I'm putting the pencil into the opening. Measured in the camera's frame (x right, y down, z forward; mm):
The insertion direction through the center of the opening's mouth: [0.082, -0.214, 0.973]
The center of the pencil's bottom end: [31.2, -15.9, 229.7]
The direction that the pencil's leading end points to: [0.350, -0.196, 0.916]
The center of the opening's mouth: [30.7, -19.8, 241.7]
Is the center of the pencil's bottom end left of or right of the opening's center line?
Right
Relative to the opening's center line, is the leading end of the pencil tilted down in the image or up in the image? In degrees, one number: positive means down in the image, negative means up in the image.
0
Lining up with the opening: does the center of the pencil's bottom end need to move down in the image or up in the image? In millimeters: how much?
Up, 1.2 mm
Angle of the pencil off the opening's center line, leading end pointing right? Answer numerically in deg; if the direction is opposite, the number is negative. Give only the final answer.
16
